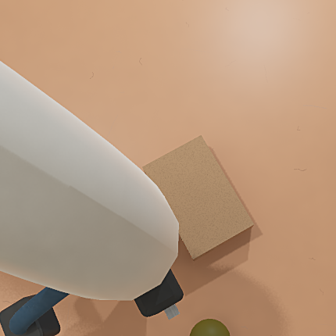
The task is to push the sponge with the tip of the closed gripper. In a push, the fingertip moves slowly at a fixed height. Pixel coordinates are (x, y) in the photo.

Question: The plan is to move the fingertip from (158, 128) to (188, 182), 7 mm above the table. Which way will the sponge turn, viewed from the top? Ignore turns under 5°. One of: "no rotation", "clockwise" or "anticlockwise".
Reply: no rotation
